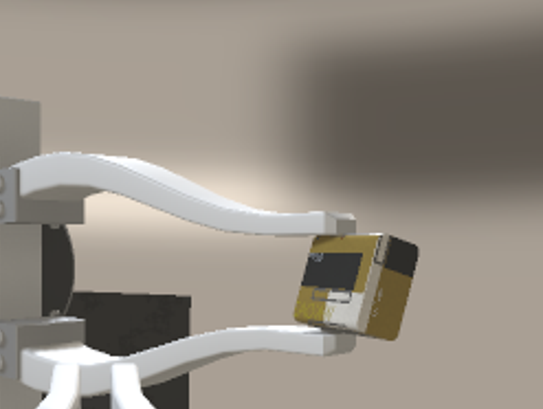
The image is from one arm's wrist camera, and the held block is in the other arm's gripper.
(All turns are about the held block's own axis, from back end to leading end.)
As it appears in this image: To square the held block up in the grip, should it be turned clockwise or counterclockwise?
Counterclockwise
